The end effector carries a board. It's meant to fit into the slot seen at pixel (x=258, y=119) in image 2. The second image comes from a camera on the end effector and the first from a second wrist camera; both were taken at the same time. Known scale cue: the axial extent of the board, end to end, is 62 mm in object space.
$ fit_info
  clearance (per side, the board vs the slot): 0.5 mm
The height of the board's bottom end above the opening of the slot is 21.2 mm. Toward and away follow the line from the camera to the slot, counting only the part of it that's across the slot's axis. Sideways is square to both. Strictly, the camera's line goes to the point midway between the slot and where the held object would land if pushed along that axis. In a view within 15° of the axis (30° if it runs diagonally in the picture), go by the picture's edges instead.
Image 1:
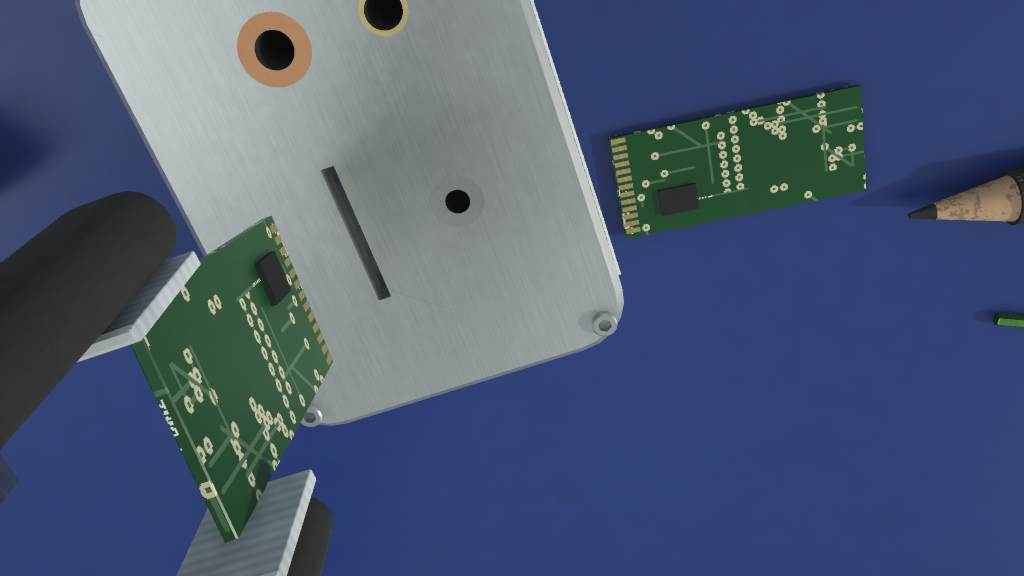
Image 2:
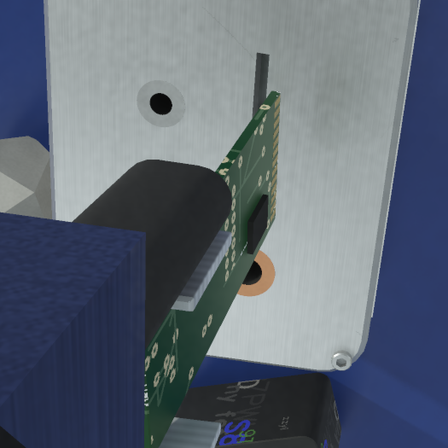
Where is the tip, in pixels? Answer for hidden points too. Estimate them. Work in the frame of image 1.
(298, 291)
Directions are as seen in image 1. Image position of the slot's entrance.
(356, 235)
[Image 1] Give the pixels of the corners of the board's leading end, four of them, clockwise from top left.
(262, 218), (271, 215), (333, 361), (324, 364)
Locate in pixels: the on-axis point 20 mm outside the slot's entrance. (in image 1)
(340, 277)
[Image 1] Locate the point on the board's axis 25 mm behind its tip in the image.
(263, 332)
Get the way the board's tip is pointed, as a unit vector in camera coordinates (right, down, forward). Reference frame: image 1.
[-0.03, -0.23, 0.97]
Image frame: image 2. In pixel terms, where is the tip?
(273, 157)
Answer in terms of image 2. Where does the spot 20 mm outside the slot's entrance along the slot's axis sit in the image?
(236, 147)
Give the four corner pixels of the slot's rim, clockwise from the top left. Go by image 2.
(256, 52), (269, 54), (259, 181), (247, 180)
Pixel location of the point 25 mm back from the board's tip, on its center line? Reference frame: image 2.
(232, 227)
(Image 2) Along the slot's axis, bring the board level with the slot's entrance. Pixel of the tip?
(292, 126)
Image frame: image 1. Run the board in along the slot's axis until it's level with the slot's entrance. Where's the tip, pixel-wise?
(320, 245)
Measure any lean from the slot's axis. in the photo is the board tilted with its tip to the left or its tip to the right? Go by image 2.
right
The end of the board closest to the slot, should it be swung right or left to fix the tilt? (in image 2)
It should be swung left.
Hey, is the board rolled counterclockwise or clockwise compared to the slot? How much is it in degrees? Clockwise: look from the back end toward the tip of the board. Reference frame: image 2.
0.4° counterclockwise
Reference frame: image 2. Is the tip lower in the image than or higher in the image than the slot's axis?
Lower
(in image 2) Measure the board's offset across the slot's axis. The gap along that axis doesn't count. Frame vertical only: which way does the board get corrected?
Toward the top
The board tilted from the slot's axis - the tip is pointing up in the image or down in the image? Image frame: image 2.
Up
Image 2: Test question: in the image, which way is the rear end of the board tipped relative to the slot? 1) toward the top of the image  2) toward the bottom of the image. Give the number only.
2
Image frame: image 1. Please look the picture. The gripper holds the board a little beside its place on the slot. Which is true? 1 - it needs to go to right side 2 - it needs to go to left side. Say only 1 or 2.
1
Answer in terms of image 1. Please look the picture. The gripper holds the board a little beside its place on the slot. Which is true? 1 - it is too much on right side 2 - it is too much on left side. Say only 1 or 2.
2
